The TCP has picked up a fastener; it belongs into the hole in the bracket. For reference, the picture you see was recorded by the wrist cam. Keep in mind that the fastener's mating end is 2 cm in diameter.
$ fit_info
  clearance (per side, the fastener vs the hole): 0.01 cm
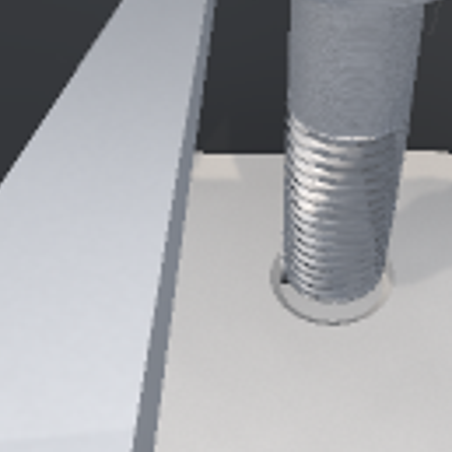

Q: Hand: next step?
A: It's lined up and straight, so push it straight in.
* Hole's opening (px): (332, 275)
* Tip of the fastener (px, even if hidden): (333, 266)
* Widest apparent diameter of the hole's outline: 104 px
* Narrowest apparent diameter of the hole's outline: 79 px
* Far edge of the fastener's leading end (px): (336, 231)
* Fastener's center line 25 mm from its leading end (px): (341, 189)
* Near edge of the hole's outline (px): (328, 316)
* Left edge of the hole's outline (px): (280, 271)
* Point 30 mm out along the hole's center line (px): (340, 186)
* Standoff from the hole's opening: 4 mm
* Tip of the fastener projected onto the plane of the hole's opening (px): (332, 275)
